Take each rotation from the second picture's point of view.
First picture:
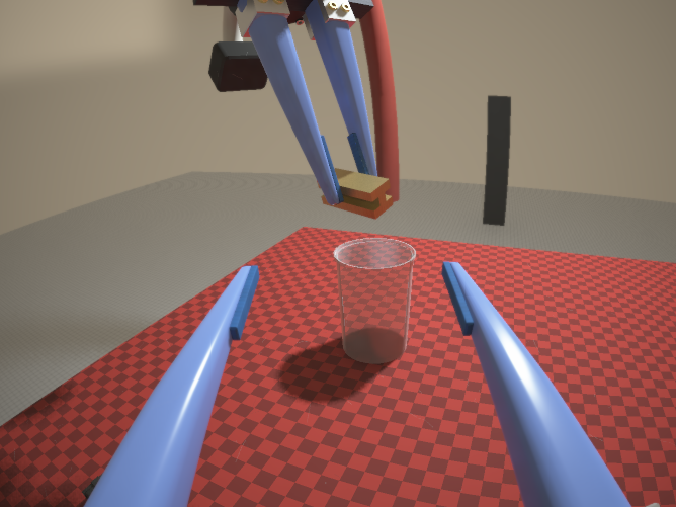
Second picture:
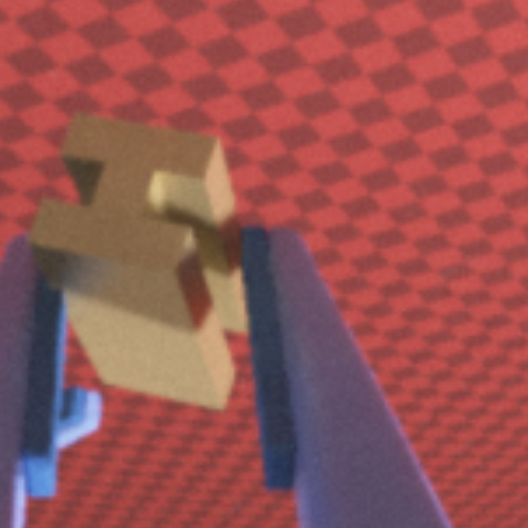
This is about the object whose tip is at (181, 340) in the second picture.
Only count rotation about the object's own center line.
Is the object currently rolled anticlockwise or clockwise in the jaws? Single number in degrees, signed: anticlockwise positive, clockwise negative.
-18
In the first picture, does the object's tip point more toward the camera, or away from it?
Toward
